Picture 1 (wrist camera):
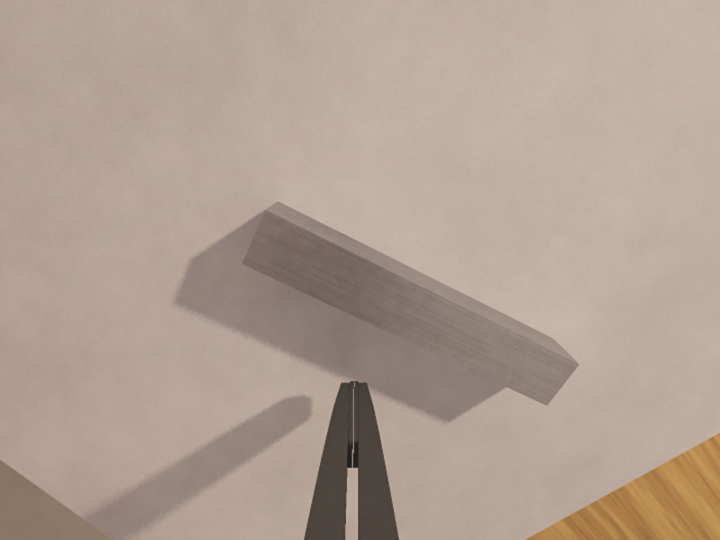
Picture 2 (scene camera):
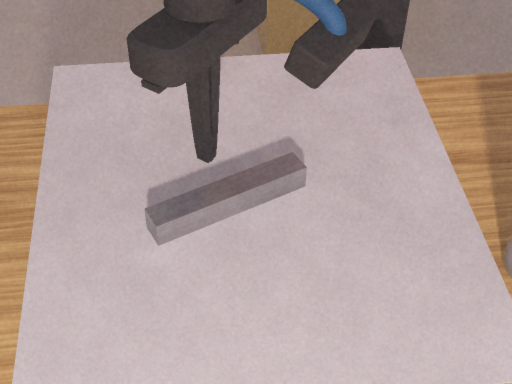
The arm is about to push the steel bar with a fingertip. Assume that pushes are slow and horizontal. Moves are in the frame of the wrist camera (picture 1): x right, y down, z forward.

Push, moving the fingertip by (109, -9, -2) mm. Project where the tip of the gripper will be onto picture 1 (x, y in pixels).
(615, 372)

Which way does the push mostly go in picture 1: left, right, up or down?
right

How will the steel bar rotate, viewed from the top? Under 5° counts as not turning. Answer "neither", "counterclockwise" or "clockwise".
counterclockwise

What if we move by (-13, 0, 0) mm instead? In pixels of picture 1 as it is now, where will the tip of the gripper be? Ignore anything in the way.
(323, 392)

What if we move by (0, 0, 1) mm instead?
(353, 391)
